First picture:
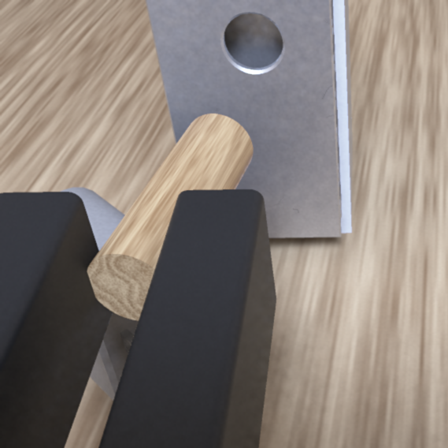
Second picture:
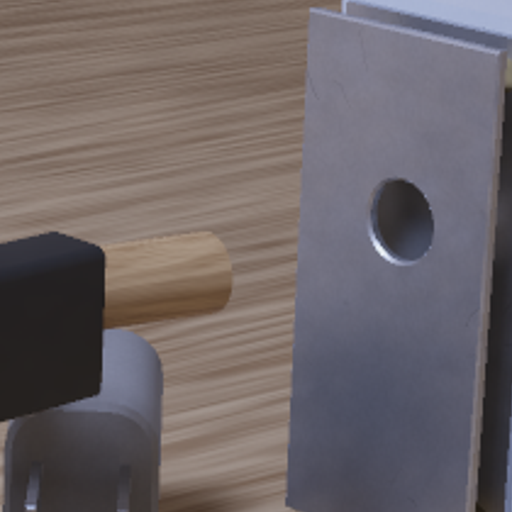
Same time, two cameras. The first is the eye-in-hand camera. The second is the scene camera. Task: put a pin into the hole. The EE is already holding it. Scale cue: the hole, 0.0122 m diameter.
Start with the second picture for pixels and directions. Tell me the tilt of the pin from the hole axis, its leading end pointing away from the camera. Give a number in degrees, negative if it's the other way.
-9

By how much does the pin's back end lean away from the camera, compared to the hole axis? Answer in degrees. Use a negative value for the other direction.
9

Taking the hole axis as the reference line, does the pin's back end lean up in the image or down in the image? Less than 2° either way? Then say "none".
Up

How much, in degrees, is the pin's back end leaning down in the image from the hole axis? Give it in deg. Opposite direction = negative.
-5

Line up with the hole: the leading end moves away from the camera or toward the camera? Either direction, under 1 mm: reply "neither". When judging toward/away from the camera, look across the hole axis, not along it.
Toward

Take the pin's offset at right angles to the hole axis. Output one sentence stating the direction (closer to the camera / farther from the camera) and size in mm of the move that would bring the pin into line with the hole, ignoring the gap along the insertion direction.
Move it 2.0 mm closer to the camera.

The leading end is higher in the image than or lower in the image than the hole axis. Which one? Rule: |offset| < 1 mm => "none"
none

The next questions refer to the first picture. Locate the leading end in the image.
(220, 144)

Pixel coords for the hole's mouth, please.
(253, 43)

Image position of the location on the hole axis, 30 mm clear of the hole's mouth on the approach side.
(235, 116)

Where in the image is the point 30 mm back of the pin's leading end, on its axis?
(151, 253)

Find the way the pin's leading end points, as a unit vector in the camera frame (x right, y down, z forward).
[0.15, -0.64, 0.75]

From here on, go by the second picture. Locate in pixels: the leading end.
(208, 272)

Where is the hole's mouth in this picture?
(399, 221)

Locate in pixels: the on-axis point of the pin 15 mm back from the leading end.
(118, 285)

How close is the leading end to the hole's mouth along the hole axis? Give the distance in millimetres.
37.7 mm

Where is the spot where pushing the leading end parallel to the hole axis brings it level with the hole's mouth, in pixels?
(390, 225)

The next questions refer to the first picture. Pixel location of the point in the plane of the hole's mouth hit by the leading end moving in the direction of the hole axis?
(245, 48)

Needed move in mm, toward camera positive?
1.5 mm

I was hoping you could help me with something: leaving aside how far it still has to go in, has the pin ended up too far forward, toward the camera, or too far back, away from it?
back
